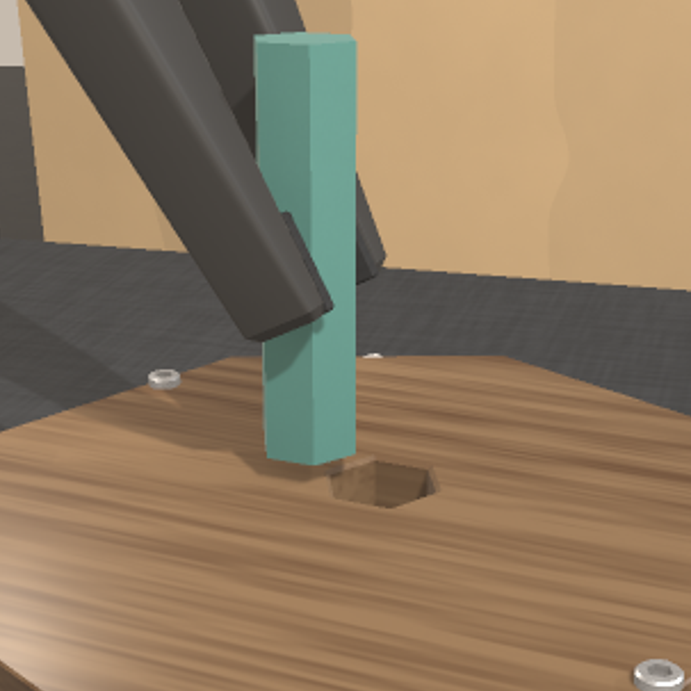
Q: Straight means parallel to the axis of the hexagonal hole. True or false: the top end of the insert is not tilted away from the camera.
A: False
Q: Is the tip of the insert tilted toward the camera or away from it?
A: toward
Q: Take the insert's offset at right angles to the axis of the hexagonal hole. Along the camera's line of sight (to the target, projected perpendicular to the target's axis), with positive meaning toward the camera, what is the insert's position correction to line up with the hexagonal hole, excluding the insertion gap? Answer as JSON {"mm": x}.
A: {"mm": 4.9}
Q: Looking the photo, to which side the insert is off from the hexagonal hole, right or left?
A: Left
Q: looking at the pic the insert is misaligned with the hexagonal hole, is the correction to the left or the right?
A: to the right
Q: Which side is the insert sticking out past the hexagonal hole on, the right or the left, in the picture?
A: left
